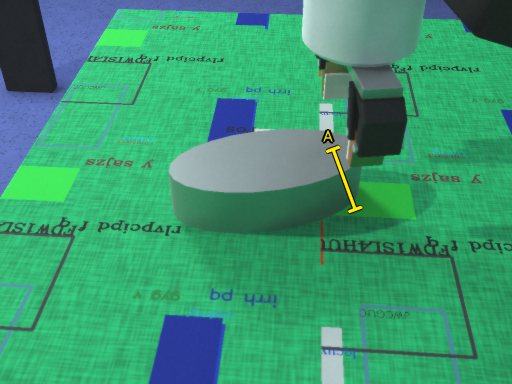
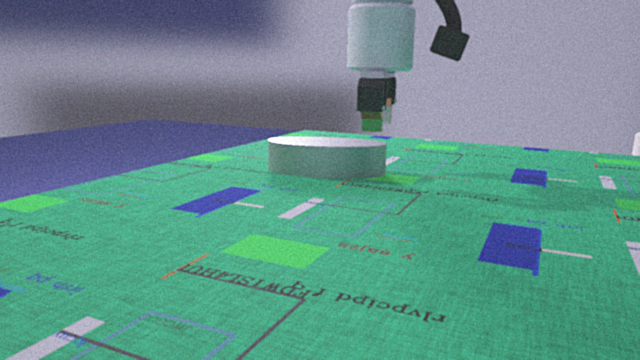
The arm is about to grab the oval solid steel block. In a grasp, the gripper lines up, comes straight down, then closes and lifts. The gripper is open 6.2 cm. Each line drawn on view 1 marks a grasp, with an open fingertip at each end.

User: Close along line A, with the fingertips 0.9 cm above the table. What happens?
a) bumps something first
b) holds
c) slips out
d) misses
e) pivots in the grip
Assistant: c
